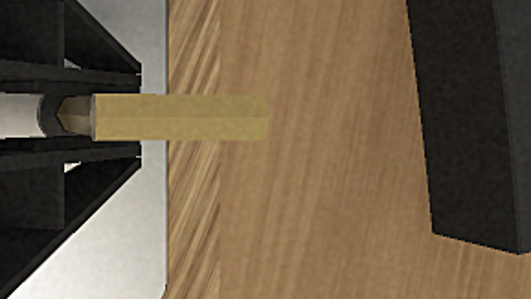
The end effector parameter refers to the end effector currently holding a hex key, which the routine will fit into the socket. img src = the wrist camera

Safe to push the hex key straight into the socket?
Yes. It's lined up and straight, so guide it straight in.
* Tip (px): (74, 113)
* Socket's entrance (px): (74, 113)
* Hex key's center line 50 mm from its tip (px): (119, 117)
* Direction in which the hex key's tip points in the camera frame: [-0.18, -0.01, 0.98]
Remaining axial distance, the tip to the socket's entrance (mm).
Hard to tell from nearly end-on: probably 0 to 6 mm. A look from the side would help.
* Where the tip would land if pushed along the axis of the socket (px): (73, 113)
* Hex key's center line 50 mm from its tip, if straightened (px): (119, 113)
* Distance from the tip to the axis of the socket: 0.1 mm
